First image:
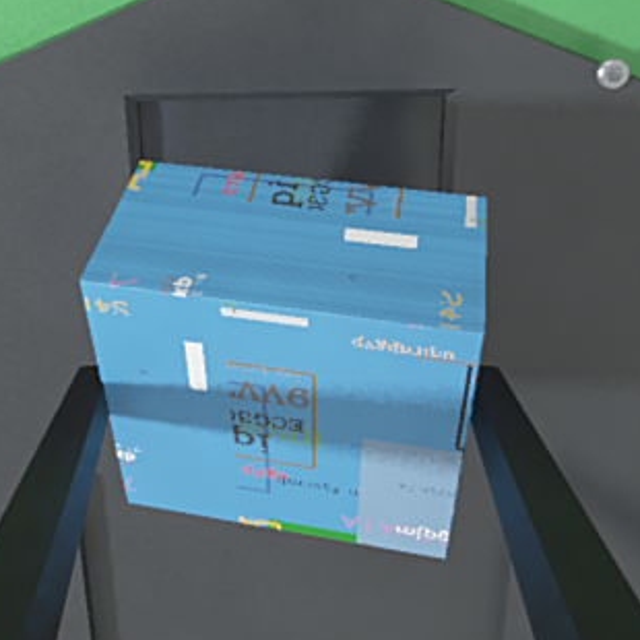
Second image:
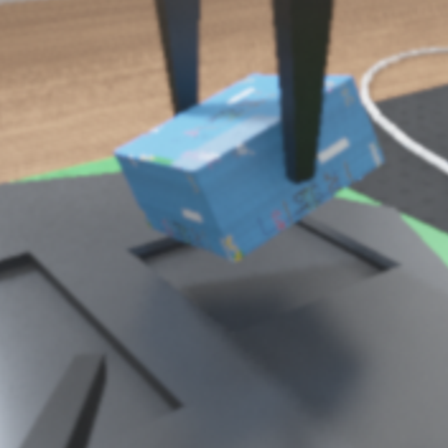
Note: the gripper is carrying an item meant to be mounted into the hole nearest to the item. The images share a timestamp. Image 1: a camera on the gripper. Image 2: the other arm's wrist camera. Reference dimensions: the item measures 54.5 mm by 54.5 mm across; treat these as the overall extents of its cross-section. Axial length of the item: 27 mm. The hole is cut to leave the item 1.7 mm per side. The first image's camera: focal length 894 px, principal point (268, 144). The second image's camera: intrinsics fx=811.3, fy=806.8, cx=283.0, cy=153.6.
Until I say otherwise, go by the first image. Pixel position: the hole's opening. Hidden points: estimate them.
(292, 242)

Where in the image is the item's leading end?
(308, 299)

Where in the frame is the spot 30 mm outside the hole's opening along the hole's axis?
(297, 324)

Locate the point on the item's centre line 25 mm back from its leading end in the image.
(281, 418)

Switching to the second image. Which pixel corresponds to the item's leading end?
(262, 196)

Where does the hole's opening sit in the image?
(260, 257)

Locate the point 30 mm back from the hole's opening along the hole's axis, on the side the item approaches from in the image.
(258, 167)

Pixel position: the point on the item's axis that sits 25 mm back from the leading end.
(230, 123)

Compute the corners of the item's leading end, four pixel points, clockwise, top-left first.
(149, 228), (281, 147), (384, 161), (235, 262)

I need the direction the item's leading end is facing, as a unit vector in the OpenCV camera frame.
[0.36, 0.88, 0.32]

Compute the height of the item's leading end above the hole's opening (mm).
21.5 mm

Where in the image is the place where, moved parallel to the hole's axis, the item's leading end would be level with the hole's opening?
(263, 259)

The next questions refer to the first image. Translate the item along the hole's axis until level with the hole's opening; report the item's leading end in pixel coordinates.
(303, 243)

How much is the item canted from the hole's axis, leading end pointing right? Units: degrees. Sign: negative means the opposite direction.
13

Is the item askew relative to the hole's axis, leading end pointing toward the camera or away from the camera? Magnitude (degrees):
toward, 16 deg

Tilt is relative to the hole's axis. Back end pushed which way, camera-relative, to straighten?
Toward the camera.
